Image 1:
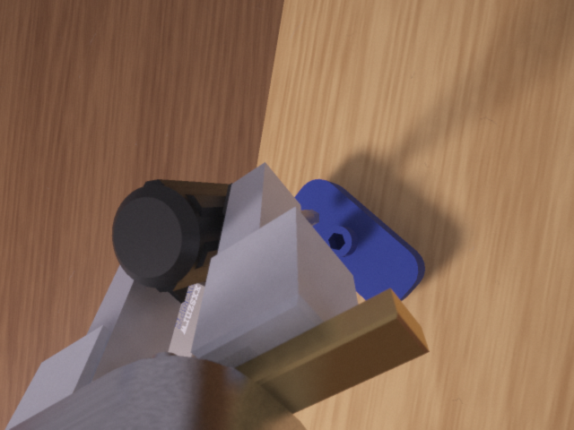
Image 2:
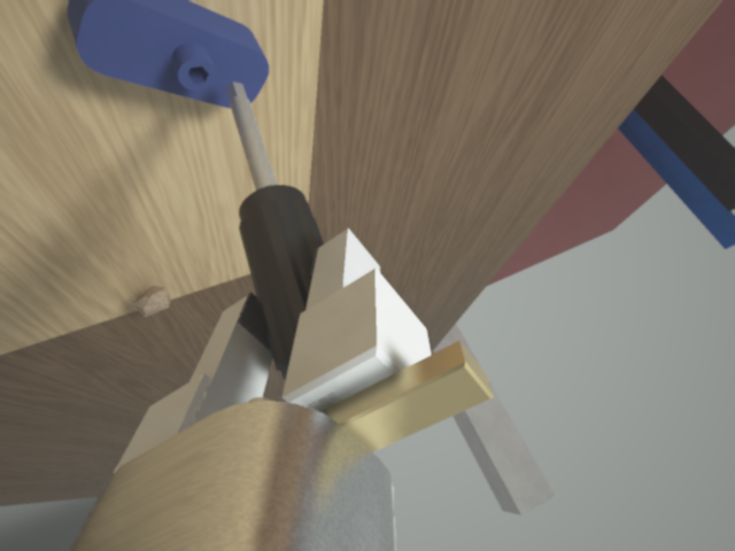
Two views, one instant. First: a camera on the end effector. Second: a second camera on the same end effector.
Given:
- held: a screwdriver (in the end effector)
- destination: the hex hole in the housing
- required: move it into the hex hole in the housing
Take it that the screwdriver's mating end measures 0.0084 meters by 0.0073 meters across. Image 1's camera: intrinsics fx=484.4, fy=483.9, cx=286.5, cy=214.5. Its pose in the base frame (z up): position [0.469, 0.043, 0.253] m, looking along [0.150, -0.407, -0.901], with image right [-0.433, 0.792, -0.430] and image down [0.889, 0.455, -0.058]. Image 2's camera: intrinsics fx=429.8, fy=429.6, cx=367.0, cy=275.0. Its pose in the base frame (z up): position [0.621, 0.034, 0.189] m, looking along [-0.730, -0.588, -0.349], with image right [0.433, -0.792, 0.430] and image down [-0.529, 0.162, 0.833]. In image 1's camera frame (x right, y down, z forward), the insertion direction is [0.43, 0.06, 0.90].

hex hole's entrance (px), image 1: [336, 241]
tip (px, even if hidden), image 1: [312, 217]
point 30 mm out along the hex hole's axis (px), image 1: [313, 240]
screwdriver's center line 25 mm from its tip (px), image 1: [296, 219]
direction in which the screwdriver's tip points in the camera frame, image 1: [0.34, -0.03, 0.94]
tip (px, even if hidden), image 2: [235, 89]
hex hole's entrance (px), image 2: [197, 75]
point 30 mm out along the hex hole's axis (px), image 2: [220, 127]
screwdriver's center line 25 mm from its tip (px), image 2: [247, 127]
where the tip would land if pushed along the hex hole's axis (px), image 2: [234, 88]
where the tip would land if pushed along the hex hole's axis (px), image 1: [312, 217]
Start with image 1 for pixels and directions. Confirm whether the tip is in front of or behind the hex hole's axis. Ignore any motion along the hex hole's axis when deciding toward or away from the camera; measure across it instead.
behind
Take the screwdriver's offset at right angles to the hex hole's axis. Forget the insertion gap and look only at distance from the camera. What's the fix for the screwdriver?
Move it toward the camera.
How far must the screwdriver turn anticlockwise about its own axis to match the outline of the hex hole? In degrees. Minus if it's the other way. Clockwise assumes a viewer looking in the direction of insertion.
20
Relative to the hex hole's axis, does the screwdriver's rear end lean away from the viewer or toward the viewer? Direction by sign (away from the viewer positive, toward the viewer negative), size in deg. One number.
-6
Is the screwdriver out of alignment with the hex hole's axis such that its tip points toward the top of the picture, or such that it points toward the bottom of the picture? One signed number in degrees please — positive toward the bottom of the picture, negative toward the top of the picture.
-5
